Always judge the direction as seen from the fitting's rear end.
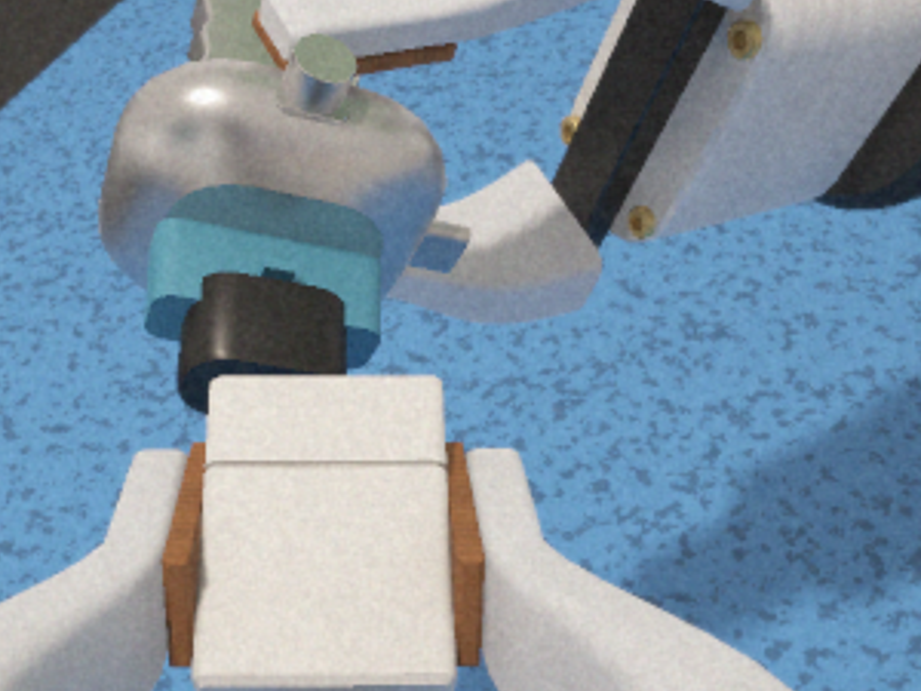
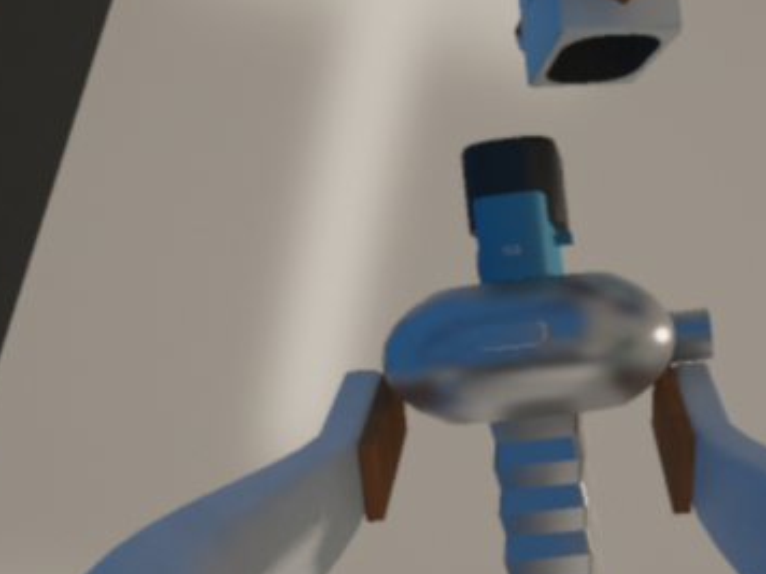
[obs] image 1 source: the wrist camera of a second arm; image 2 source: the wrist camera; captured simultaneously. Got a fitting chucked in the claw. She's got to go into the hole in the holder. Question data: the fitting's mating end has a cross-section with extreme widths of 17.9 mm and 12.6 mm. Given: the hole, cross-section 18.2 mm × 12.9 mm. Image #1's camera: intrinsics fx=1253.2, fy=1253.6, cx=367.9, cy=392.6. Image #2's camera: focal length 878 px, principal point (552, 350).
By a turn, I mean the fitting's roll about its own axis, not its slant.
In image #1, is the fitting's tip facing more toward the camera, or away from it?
toward
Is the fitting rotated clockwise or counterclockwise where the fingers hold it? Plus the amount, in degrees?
6° counterclockwise
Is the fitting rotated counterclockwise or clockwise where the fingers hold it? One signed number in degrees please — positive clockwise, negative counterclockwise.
-6
